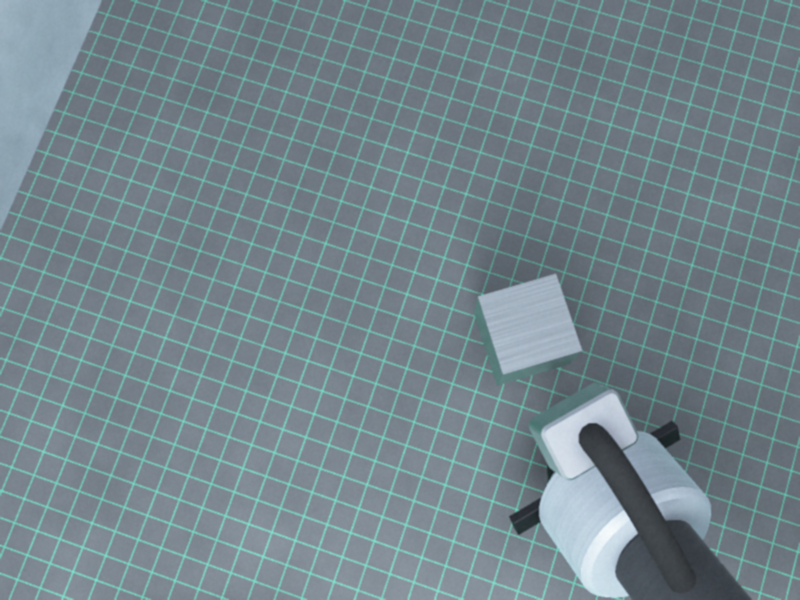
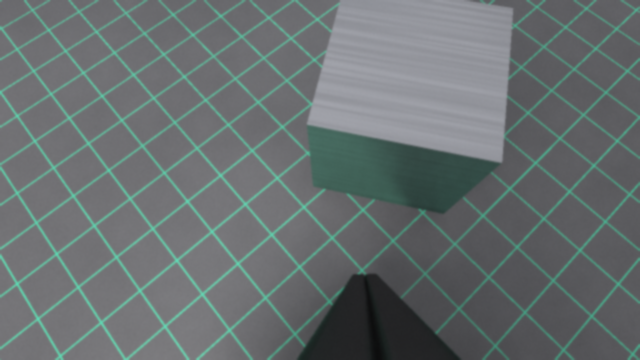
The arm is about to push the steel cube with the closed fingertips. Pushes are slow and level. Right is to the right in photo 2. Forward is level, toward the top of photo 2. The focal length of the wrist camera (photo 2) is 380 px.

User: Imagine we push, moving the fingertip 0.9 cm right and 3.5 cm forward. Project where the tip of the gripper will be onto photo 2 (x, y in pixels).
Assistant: (385, 171)

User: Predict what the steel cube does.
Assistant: It slides along with almost no turn.

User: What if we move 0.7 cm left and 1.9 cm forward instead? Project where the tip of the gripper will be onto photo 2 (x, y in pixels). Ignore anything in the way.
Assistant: (338, 220)

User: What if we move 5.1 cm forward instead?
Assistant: (358, 129)

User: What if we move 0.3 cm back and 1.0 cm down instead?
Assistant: (361, 293)

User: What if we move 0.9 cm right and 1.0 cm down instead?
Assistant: (389, 284)

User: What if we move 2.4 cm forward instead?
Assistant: (361, 205)

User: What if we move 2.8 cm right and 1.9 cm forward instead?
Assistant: (449, 219)
